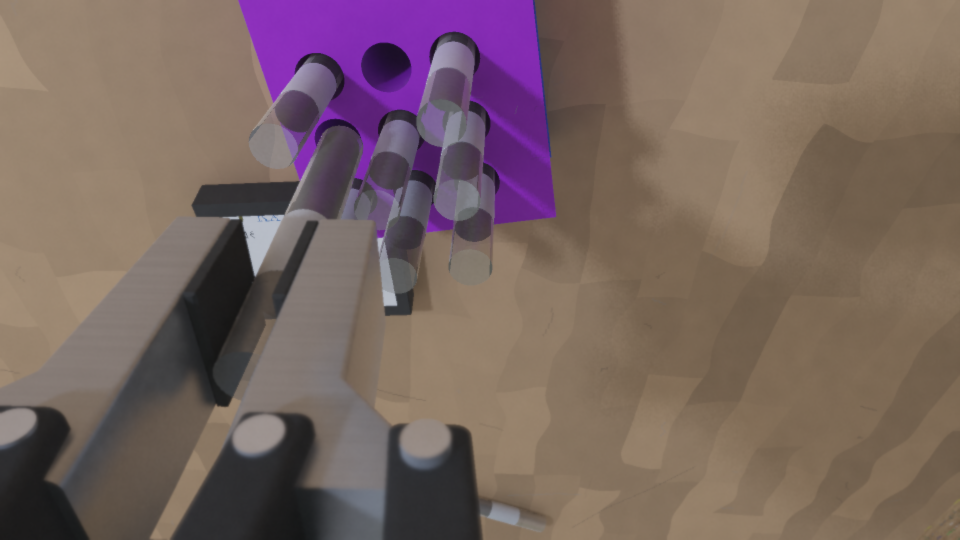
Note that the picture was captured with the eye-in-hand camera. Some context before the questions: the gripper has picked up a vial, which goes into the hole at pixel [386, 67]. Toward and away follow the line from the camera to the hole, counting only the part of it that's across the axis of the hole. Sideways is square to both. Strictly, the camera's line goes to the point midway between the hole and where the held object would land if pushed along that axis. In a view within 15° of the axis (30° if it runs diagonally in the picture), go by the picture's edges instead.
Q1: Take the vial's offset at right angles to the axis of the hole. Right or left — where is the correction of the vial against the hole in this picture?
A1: Right
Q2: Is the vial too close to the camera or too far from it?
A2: Too far
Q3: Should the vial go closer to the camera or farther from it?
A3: Closer
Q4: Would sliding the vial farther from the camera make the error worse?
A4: Yes
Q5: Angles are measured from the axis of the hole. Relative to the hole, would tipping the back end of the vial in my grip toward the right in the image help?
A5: No
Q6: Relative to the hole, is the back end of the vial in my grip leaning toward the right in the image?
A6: Yes
